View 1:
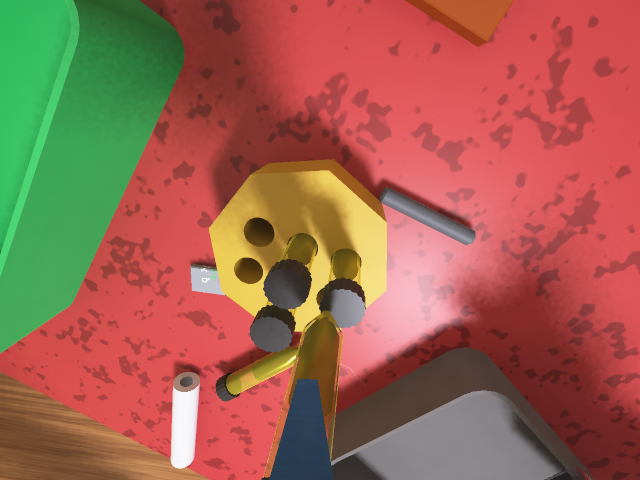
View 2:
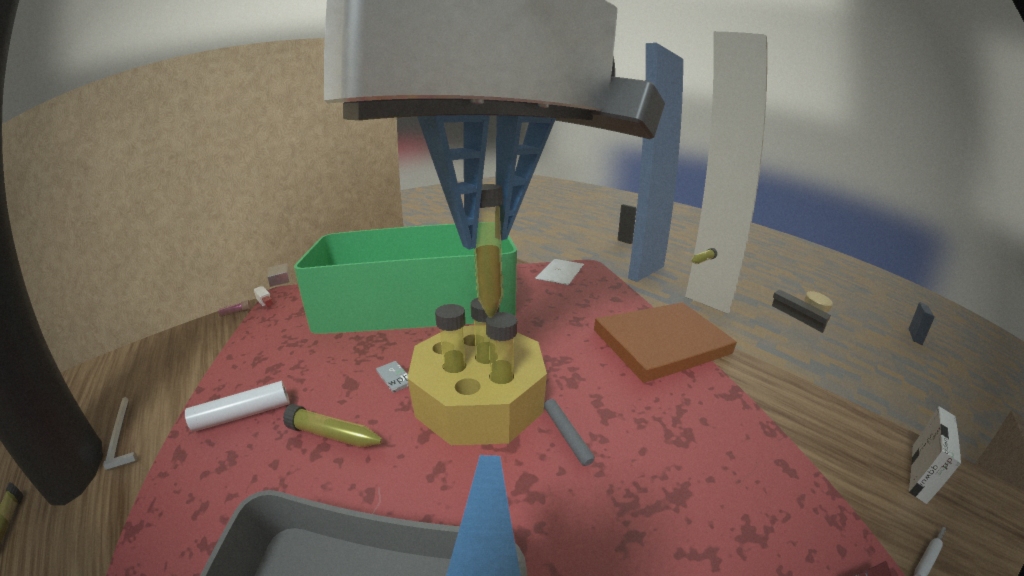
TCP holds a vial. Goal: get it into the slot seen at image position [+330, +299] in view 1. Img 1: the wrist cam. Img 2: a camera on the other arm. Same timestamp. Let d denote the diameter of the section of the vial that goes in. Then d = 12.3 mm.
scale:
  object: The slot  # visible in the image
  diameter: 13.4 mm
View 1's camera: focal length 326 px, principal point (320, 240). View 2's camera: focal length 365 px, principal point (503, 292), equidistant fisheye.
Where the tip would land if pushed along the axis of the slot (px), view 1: (333, 266)
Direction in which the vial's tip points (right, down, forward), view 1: [0.13, -0.39, 0.91]

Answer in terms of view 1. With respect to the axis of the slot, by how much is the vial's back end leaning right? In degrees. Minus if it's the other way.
-1

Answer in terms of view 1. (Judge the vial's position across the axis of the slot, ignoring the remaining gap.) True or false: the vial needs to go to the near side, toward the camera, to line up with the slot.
False

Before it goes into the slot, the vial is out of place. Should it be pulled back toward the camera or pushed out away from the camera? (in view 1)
Pushed out
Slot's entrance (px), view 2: (467, 386)
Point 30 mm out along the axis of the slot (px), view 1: (324, 343)
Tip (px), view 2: (491, 316)
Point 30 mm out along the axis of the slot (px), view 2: (464, 338)
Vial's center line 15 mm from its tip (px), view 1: (320, 345)
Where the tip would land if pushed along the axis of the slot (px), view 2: (492, 373)
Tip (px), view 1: (326, 314)
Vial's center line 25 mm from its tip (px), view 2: (488, 269)

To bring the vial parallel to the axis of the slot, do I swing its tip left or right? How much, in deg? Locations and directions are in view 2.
2° left

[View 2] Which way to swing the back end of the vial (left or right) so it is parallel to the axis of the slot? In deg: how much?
2° right
